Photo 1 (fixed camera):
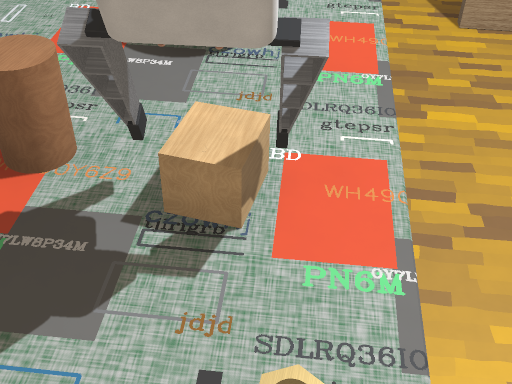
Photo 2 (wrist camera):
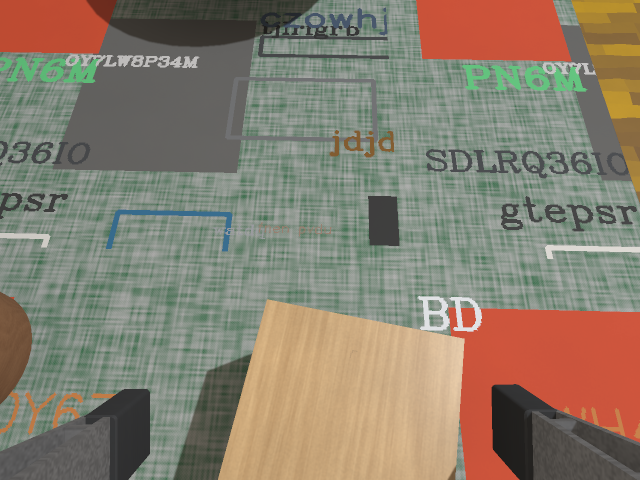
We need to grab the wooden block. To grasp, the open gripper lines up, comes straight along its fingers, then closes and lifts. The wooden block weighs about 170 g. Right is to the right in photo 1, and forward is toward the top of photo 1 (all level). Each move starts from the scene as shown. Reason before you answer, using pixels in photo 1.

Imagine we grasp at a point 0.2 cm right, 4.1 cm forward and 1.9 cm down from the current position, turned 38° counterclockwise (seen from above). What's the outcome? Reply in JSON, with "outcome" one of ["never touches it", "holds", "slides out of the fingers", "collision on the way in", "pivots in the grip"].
Open fingertips: [162, 143] and [267, 108]
Their height above the table: 3.2 cm
Way in: clear.
The fingers overlap it by 3.2 cm from their tips.
They meet a corner or a slope.
That's too steep for friction to hold.
Answer: {"outcome": "slides out of the fingers"}

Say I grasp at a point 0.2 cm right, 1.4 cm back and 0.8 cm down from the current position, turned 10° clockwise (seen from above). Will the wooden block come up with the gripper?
Open fingertips: [149, 141] and [277, 162]
Their height above the table: 4.3 cm
Way in: clear.
The fingers overlap it by 1.9 cm from their tips.
Width at the pads: 6.4 cm
Once gripped, the pads press on it head-on.
Weight: about 170 g
Center of mass: [217, 162]
The pads can hold that.
Answer: Yes

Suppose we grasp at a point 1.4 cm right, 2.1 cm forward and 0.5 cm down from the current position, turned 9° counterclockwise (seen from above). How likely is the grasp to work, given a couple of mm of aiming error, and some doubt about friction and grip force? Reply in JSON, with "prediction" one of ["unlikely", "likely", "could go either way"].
Open fingertips: [165, 125] and [292, 122]
Their height above the table: 4.7 cm
Way in: clear.
The fingers overlap it by 1.6 cm from their tips.
Width at the pads: 7.2 cm
Once gripped, the pads press on it about 10° from head-on.
Weight: about 170 g
Center of mass: [217, 162]
The pads can hold that.
Answer: {"prediction": "likely"}

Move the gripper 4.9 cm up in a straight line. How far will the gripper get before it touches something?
Path of the gripper's tip: [210, 133] to [208, 77]
Height above the table: 5.1 cm to 10.0 cm
Nothing is in the way.
Answer: All the way

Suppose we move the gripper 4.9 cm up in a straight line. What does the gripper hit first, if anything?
Path of the gripper's tip: [210, 133] to [208, 76]
Height above the table: 5.1 cm to 10.0 cm
Nothing is in the way.
Answer: Nothing

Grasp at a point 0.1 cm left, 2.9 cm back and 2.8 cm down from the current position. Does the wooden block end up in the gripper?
Open fingertips: [142, 180] and [274, 188]
Their height above the table: 2.3 cm
Way in: clear.
The fingers overlap it by 4.0 cm from their tips.
Width at the pads: 6.8 cm
Once gripped, the pads press on it about 5° from head-on.
Weight: about 170 g
Center of mass: [217, 162]
The pads can hold that.
Answer: Yes.

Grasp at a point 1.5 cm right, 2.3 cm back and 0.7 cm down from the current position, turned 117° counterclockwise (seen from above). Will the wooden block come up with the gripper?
Open fingertips: [206, 123] and [254, 199]
Their height above the table: 4.4 cm
Way in: a finger hits the wooden block at [222, 106].
Answer: No.

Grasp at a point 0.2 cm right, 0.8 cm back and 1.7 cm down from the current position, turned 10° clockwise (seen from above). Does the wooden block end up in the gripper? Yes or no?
Open fingertips: [152, 146] and [277, 167]
Their height above the table: 3.4 cm
Way in: clear.
The fingers overlap it by 3.0 cm from their tips.
Width at the pads: 6.4 cm
Once gripped, the pads press on it head-on.
Weight: about 170 g
Center of mass: [217, 162]
The pads can hold that.
Answer: Yes
